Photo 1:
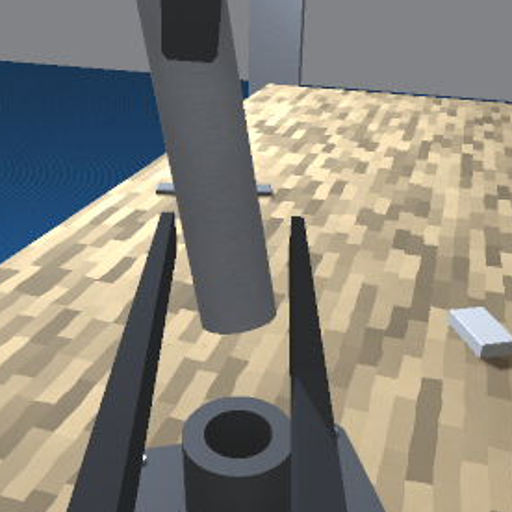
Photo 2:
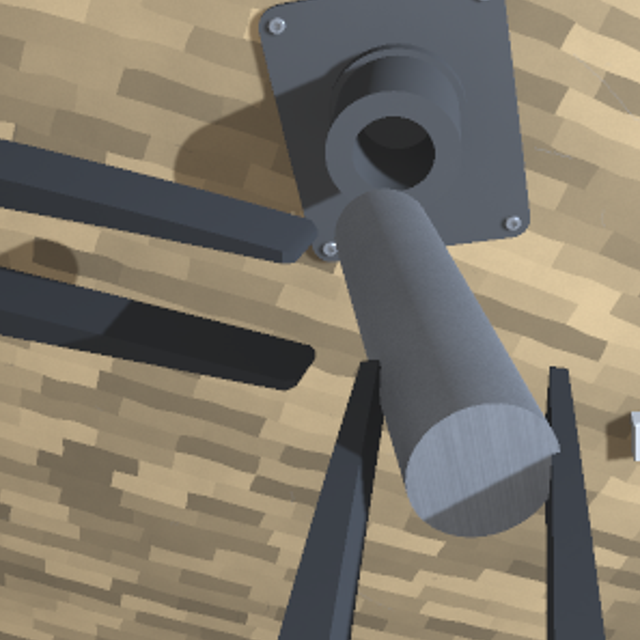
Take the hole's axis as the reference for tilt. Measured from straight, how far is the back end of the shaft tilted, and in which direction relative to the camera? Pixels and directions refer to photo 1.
10°, away from the camera

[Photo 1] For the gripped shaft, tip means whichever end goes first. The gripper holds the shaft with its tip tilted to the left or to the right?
The tip is tilted to the right.

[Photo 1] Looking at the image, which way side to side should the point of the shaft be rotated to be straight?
Left

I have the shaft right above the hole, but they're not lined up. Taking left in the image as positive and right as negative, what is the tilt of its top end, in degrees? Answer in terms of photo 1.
10°
